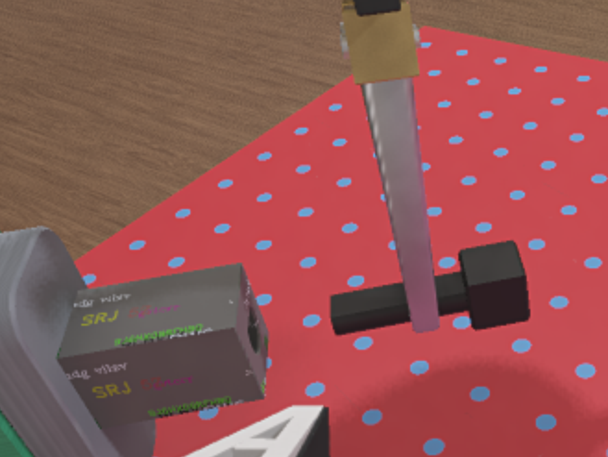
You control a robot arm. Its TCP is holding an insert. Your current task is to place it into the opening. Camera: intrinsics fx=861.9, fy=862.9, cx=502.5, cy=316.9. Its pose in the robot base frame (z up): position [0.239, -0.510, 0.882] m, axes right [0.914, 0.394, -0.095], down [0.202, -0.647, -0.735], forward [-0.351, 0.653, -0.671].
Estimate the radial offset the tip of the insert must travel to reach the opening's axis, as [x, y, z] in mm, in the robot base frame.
[-0.7, 1.1, -1.4]
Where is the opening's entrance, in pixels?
(253, 330)
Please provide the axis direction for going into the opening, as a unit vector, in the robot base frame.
[-0.84, -0.54, 0.00]
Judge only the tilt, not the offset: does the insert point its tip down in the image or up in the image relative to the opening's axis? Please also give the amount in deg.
1° down
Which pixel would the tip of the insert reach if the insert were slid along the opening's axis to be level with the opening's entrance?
(252, 329)
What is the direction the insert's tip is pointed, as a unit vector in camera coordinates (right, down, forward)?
[-0.98, 0.19, -0.06]
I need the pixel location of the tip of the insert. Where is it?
(332, 315)
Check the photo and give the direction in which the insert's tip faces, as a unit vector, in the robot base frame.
[-0.84, -0.55, 0.00]
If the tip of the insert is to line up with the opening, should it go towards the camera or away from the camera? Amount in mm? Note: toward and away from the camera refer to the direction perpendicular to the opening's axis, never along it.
Unclear from this view: probably between 1.0 mm towards and 9.0 mm away. I'd look again from closer, or from another side.
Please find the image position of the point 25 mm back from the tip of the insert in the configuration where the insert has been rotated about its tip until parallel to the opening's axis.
(416, 300)
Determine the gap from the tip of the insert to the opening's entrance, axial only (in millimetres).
23.8
